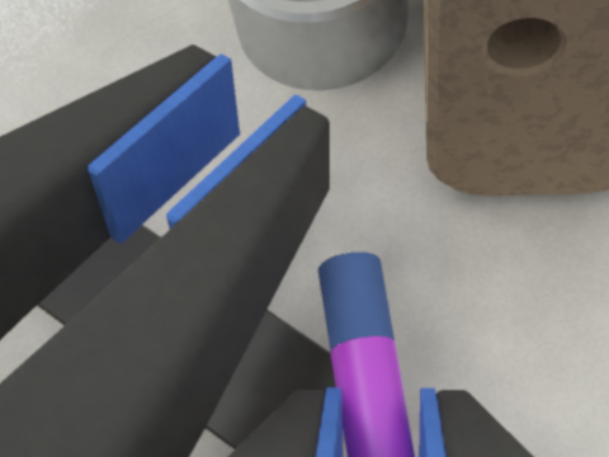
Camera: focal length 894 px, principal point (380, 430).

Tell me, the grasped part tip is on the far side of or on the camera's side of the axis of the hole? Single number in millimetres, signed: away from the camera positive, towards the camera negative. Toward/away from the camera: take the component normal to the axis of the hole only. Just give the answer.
19

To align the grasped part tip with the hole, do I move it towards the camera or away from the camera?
towards

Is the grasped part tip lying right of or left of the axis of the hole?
left

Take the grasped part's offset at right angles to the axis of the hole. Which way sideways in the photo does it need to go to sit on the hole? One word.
right

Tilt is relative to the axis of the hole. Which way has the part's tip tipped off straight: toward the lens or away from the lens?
Toward the lens, by 5°.

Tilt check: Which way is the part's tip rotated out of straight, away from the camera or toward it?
The tip is rotated 5° toward the camera.
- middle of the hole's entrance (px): (524, 48)
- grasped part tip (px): (348, 263)
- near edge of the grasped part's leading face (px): (346, 251)
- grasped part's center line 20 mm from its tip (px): (368, 380)
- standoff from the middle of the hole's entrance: 25 mm
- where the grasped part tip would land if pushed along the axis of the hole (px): (350, 132)
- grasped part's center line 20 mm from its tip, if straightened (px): (347, 378)
